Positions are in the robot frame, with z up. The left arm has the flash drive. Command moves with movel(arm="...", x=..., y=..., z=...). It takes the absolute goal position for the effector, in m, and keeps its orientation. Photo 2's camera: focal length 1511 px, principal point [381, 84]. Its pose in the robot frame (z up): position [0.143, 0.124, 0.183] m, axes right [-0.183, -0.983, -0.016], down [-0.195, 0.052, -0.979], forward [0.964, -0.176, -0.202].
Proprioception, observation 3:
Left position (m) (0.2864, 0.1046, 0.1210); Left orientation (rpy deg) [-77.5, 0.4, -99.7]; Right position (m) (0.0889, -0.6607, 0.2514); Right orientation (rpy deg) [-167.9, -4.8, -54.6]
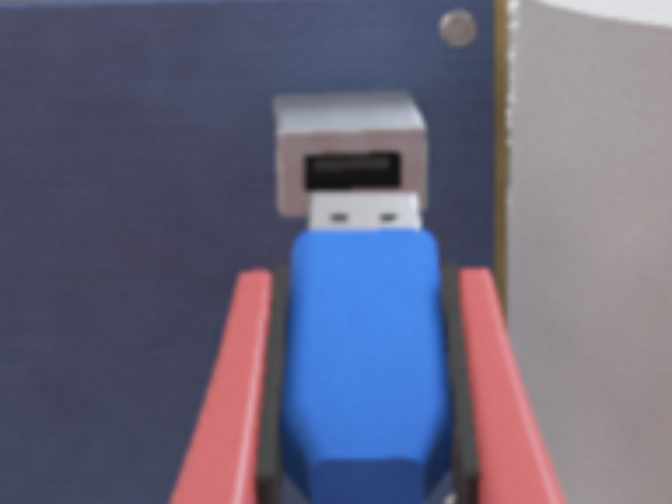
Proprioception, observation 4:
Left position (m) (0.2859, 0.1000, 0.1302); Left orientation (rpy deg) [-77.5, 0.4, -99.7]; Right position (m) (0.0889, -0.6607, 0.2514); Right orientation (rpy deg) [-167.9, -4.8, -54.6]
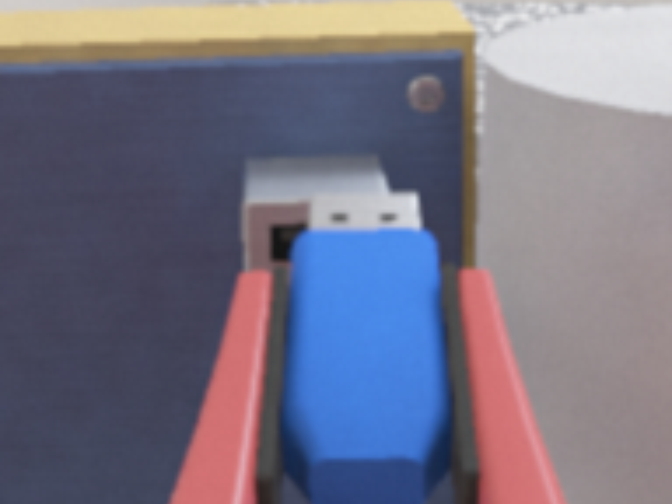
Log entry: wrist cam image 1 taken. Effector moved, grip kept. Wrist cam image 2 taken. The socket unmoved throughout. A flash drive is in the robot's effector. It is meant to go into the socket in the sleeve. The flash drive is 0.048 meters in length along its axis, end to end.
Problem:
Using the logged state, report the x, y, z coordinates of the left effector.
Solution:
(0.2859, 0.1000, 0.1302)
